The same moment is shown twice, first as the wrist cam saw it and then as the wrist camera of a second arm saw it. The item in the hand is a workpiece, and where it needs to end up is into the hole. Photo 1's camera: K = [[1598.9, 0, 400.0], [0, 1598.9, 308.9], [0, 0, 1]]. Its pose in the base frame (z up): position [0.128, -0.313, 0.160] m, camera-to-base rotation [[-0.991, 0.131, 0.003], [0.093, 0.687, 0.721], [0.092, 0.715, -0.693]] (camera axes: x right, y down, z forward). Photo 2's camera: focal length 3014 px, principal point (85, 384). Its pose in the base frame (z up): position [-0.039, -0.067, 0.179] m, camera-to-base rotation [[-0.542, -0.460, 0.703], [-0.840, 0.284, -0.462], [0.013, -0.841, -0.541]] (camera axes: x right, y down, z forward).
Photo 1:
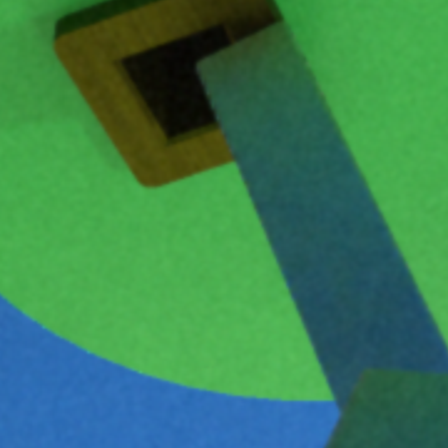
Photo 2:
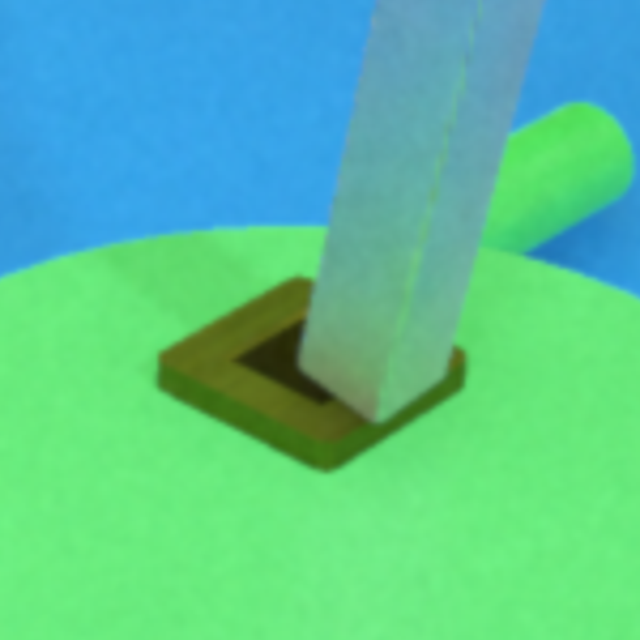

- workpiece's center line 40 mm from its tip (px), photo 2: (453, 26)
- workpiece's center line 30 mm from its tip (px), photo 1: (353, 284)
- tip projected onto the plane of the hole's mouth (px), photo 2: (370, 384)
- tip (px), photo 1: (258, 76)

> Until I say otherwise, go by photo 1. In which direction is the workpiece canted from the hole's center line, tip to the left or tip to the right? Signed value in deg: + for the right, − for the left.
-14
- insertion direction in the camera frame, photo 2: [-0.01, 0.84, 0.54]
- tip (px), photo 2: (371, 368)
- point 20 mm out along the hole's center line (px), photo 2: (324, 165)
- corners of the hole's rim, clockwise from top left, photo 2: (228, 356), (305, 311), (396, 355), (321, 401)
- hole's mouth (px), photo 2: (312, 355)
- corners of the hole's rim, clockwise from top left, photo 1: (119, 63), (221, 27), (265, 108), (167, 142)
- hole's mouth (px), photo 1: (193, 86)
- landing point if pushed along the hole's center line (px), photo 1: (258, 65)

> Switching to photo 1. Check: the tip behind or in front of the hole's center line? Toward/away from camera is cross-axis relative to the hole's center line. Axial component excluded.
in front

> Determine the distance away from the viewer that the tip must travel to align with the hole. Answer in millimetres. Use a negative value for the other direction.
2

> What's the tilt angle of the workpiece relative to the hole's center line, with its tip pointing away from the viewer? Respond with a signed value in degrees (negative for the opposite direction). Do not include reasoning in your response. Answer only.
-1

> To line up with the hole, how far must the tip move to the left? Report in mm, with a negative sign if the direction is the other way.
6

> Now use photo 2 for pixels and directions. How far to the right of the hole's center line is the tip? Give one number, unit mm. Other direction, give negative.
5
